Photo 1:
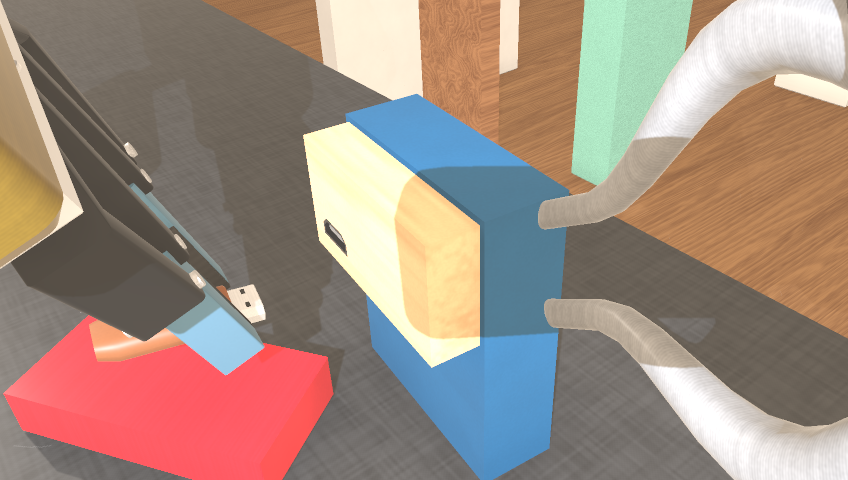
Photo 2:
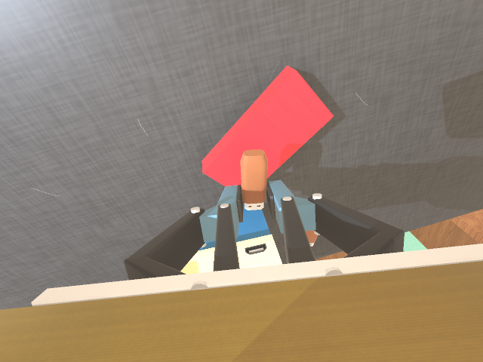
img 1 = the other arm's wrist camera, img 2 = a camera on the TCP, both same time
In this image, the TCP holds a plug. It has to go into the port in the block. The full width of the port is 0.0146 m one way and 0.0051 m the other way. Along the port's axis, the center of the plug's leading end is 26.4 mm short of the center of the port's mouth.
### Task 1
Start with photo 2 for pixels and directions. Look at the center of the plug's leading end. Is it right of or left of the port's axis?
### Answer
right
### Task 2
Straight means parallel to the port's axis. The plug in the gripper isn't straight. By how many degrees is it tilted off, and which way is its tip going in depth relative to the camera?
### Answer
4°, tip away from the camera
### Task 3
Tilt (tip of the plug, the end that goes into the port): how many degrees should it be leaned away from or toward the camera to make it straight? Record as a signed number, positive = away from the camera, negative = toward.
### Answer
-4°
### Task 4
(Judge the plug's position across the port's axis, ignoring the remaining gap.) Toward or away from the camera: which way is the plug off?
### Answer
Away from the camera
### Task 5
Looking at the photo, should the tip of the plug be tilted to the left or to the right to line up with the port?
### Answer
To the right.
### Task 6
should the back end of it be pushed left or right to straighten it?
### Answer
left
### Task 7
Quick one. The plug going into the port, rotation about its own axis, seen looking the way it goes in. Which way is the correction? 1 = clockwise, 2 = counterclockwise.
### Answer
2
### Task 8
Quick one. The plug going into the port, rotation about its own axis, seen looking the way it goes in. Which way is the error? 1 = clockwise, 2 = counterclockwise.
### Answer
1
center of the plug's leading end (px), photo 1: [258, 299]
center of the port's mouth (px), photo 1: [334, 235]
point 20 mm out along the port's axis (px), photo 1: [274, 256]
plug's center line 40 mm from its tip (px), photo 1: [125, 334]
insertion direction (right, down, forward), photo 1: [0.86, -0.32, 0.40]
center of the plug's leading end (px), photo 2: [254, 207]
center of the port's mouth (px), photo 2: [256, 249]
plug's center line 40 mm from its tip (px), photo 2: [254, 164]
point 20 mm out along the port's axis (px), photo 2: [253, 232]
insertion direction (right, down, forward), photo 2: [0.11, 0.78, 0.61]
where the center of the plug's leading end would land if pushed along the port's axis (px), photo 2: [257, 231]
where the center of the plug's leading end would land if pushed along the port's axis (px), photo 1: [334, 271]
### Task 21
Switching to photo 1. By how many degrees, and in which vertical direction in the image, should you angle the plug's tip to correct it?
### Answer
6° up
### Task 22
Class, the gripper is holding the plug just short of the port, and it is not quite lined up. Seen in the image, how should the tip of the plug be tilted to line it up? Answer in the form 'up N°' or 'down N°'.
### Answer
up 6°
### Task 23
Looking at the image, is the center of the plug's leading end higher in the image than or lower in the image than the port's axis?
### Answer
lower
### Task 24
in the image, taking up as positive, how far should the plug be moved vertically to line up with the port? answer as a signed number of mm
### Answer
+10.7 mm
